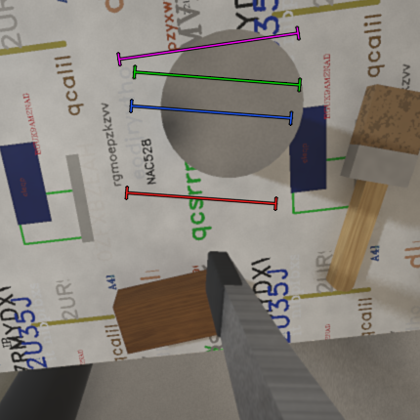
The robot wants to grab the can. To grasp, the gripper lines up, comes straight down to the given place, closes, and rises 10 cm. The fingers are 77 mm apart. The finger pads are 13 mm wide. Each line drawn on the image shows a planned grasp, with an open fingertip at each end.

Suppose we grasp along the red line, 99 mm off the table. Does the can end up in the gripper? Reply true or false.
false
